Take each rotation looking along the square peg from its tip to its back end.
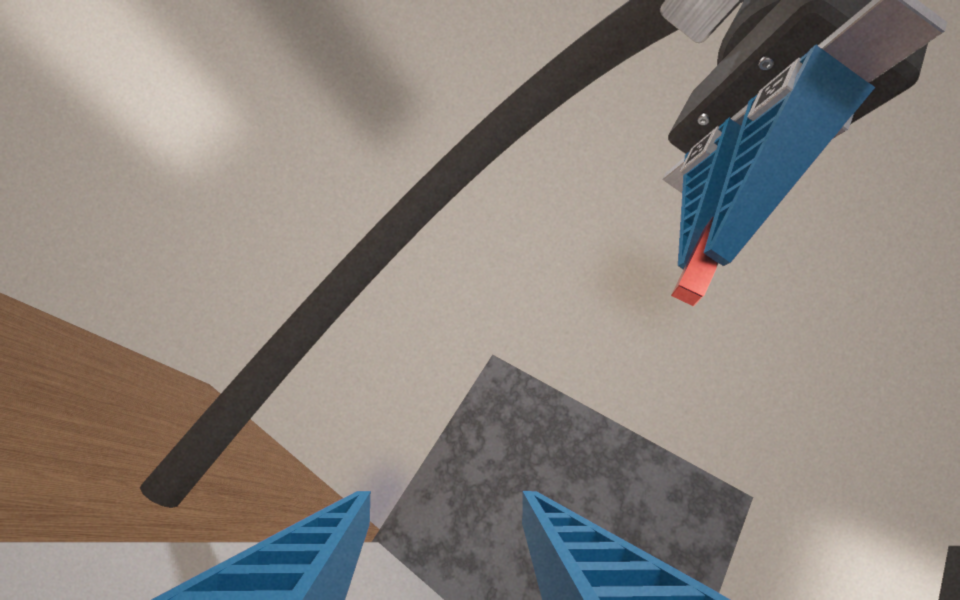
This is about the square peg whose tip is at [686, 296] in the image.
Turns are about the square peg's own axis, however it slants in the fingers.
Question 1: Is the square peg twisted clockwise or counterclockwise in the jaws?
Counterclockwise
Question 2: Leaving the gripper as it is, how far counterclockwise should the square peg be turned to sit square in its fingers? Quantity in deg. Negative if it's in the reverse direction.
-19
